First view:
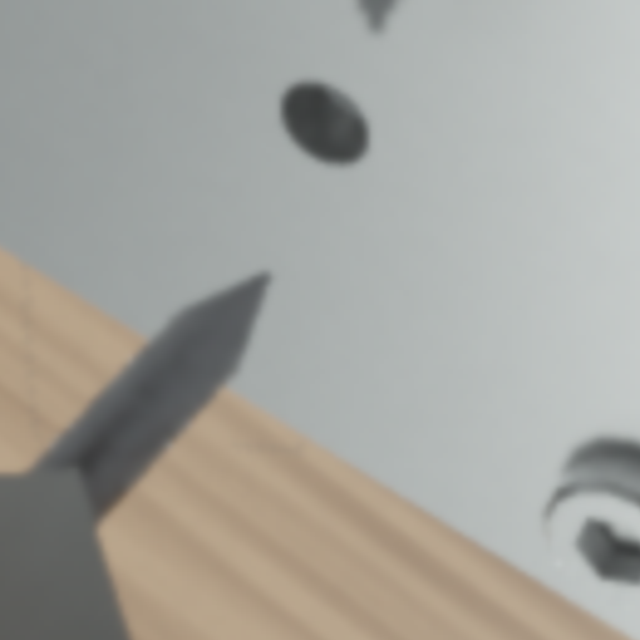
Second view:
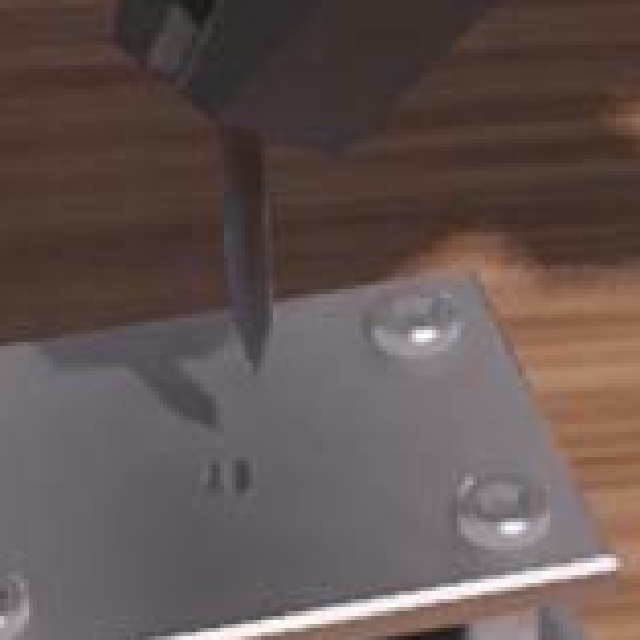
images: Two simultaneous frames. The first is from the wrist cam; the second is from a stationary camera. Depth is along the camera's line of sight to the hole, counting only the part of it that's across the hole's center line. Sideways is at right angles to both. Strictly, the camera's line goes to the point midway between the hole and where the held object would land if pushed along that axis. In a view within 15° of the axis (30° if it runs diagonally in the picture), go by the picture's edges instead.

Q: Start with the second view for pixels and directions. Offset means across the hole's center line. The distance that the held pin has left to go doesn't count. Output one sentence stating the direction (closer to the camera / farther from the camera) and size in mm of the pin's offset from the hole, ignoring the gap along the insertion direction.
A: The pin is 1 mm farther from the camera.
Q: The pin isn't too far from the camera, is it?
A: Yes, it is.
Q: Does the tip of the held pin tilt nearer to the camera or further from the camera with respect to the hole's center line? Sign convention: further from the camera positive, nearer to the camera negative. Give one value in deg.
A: -4
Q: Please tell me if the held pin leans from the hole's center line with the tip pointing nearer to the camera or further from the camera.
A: Nearer
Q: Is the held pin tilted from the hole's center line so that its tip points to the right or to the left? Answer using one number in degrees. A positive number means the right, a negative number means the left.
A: 2
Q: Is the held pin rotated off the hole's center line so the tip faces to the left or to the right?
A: Right
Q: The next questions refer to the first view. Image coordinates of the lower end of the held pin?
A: (266, 276)
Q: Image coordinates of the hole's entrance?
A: (324, 123)
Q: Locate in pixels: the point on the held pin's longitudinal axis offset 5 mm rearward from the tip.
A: (186, 364)
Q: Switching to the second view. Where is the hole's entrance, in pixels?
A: (230, 476)
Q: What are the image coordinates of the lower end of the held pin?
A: (255, 372)
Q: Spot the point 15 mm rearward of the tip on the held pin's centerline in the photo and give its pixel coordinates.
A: (242, 158)
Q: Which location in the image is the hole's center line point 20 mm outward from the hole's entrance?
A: (226, 209)
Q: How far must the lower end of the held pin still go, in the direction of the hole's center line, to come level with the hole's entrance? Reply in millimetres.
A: 7 mm
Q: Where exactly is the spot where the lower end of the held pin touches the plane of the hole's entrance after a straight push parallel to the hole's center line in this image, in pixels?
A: (256, 465)
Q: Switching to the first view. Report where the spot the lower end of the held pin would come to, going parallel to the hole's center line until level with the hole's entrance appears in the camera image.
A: (376, 141)
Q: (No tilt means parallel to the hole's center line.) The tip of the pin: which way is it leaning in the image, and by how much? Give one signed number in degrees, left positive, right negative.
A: -2°
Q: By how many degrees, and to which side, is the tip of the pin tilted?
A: 2° to the right
